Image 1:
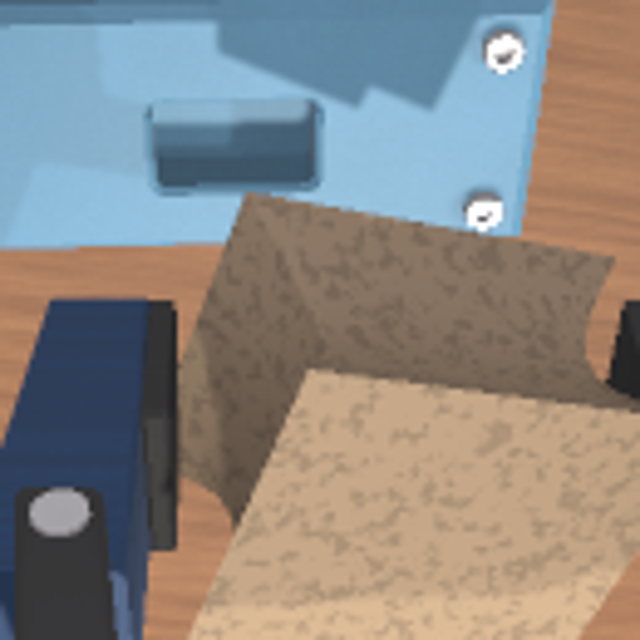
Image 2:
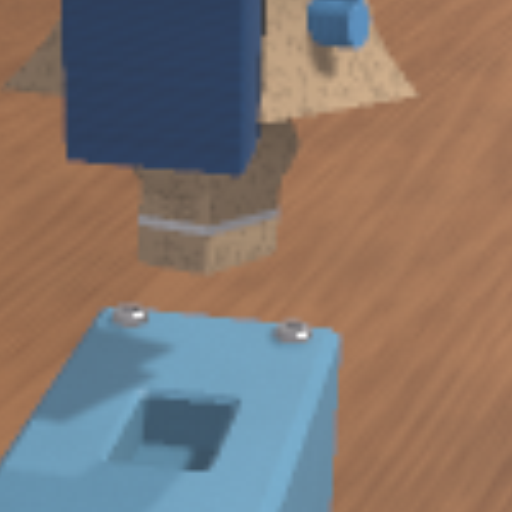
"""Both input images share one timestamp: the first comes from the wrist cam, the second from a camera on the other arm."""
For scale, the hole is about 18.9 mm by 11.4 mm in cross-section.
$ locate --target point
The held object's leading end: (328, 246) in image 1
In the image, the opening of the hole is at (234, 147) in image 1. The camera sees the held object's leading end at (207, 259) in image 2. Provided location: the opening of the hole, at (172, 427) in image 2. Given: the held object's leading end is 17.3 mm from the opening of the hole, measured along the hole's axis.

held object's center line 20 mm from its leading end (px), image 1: (376, 365)
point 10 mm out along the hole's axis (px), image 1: (237, 196)
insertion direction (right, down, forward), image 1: [-0.04, -0.67, 0.74]
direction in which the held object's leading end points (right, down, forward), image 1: [-0.20, -0.66, 0.72]
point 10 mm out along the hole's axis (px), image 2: (173, 347)
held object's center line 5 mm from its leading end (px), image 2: (210, 216)
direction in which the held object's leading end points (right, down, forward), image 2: [-0.07, 0.98, 0.20]
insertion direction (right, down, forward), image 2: [-0.04, 0.93, 0.35]
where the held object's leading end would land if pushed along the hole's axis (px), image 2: (203, 395)
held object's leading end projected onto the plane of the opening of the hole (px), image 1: (316, 158)
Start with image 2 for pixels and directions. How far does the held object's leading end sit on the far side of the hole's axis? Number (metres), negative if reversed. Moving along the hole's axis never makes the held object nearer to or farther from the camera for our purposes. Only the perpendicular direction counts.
+0.009
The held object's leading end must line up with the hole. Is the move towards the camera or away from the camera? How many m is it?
0.009 m towards
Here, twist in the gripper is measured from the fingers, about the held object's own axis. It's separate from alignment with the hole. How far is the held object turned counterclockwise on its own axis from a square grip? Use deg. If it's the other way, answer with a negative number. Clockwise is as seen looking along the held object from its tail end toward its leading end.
-19
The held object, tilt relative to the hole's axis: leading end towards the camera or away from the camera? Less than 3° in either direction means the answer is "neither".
towards
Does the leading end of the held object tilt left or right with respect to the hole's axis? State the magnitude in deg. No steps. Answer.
2° left
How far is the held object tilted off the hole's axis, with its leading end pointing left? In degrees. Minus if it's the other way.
+2
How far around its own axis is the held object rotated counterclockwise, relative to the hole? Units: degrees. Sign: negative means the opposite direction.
-19
